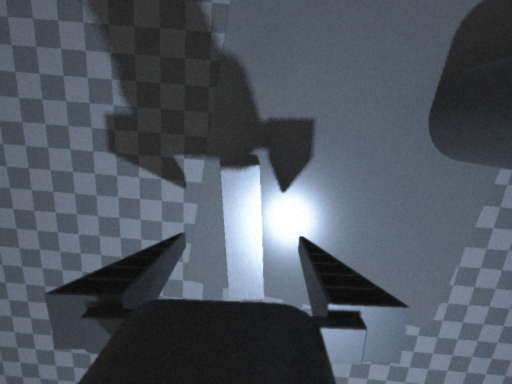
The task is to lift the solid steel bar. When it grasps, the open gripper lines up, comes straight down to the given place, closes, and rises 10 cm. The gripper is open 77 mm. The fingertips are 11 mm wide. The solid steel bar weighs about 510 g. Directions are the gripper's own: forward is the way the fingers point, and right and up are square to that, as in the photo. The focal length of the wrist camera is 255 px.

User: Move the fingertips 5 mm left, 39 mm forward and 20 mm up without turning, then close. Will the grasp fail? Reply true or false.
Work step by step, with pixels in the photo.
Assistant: Open fingertips: (193, 196) and (287, 198)
Their height above the table: 23 mm
Way in: clear.
Between the pads: nothing. They close 7 mm short of it.
Answer: true
